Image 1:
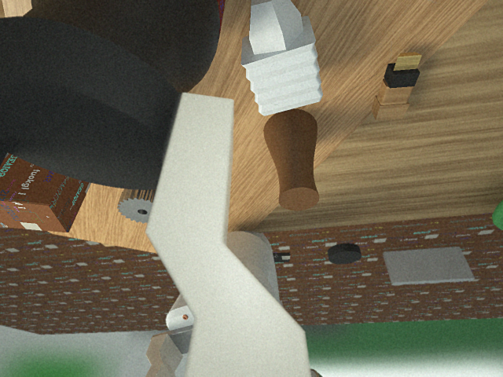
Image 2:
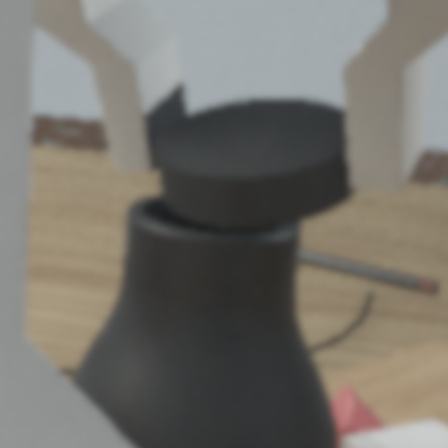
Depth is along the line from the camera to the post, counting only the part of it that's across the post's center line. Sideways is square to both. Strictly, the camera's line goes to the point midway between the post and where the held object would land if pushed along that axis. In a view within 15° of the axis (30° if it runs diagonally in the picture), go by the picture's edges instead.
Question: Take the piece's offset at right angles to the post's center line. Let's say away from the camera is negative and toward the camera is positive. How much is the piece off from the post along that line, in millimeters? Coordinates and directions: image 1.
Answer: +9.6 mm

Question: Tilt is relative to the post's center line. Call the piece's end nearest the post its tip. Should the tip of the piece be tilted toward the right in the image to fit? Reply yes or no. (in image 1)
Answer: yes

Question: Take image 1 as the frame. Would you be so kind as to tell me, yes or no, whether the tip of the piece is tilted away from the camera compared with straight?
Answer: No

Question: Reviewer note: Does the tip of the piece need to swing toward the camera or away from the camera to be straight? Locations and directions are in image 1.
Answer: The tip needs to swing 15.2° away from the camera.

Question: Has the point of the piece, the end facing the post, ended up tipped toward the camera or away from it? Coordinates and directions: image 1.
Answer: Toward the camera

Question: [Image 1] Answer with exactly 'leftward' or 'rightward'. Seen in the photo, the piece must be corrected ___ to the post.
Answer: leftward

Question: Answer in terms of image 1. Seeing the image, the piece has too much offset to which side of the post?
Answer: The right

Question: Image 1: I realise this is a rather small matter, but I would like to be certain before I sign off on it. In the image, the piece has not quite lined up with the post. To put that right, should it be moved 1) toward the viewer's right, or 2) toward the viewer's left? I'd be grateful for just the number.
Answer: 2
